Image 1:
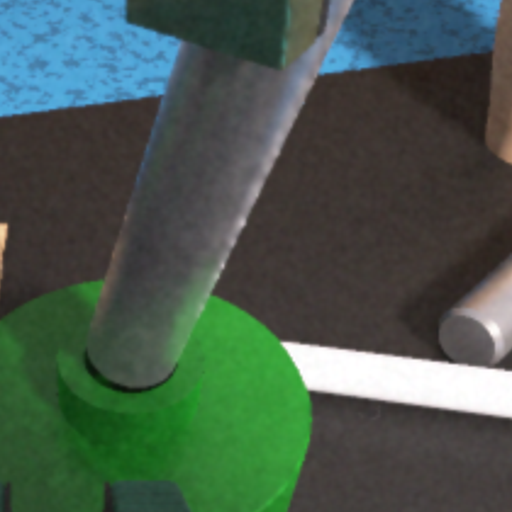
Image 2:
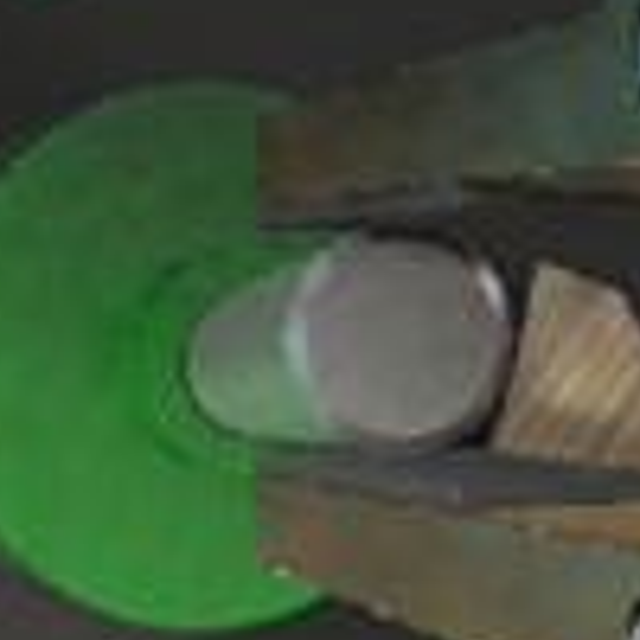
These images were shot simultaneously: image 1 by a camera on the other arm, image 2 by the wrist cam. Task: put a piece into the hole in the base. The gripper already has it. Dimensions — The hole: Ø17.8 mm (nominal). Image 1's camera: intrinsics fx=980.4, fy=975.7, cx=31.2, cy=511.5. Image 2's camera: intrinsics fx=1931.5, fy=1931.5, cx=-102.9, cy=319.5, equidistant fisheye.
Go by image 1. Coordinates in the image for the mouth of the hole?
x=130, y=358
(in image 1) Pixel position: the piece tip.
x=130, y=351
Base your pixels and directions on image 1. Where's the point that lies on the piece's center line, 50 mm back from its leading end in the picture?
x=208, y=155
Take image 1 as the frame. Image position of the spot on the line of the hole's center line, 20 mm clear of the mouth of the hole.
x=136, y=277
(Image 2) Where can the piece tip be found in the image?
x=256, y=362
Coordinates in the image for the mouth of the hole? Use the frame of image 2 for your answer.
x=250, y=363
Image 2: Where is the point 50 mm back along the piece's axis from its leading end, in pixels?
x=319, y=352
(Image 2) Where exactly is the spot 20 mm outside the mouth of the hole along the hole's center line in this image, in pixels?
x=312, y=366
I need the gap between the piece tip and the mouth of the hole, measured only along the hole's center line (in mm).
2 mm
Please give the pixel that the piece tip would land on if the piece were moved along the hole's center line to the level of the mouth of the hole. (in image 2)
x=250, y=362
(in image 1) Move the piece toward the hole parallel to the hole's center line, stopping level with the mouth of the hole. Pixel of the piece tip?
x=130, y=358
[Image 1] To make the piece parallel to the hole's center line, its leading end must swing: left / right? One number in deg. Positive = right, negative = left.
10
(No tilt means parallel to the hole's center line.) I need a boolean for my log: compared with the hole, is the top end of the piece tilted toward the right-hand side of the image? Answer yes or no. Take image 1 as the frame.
yes
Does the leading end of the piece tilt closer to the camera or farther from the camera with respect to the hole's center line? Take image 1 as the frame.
farther
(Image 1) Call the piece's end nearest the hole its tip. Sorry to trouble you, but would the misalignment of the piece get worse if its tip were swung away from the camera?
Yes
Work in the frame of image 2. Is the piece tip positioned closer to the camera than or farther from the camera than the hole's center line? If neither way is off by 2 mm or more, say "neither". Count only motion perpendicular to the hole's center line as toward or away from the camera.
neither
